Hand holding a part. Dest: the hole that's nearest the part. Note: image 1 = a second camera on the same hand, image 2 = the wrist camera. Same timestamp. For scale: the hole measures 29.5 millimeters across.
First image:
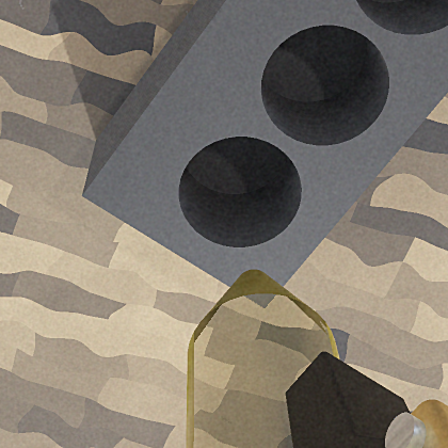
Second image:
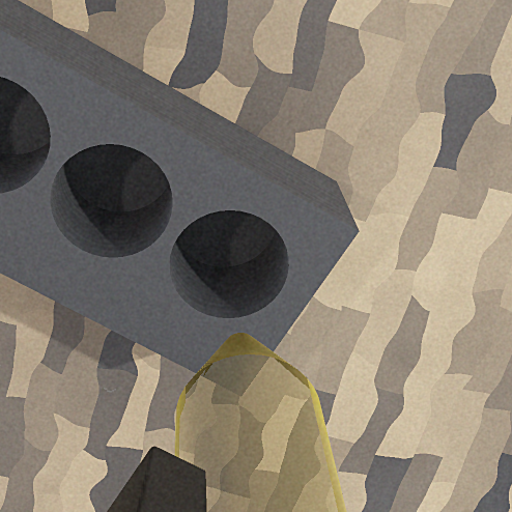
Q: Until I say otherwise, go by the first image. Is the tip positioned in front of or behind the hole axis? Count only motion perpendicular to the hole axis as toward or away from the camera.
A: behind
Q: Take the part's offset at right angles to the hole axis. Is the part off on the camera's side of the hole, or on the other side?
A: the other side
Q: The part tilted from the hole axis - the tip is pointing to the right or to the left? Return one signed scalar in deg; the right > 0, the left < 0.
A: 0
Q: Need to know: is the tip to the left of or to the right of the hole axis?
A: right
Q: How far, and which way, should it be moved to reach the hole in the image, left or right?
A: 1 mm left
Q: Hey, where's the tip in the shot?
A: x=253, y=283
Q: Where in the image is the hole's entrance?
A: x=240, y=193
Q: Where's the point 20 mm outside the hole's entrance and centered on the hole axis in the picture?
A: x=244, y=235
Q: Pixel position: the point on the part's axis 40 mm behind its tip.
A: x=269, y=424
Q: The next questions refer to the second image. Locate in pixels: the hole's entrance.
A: x=229, y=265
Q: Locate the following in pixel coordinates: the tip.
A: x=240, y=346
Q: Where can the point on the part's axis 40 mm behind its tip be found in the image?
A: x=255, y=481
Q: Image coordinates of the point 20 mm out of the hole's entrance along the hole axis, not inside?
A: x=233, y=305
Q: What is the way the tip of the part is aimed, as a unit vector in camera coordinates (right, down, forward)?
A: [0.00, -0.32, 0.95]
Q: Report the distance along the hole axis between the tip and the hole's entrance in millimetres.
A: 38 mm
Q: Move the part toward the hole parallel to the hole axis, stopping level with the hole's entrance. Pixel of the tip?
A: x=231, y=262
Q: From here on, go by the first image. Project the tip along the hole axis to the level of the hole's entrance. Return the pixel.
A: x=243, y=195
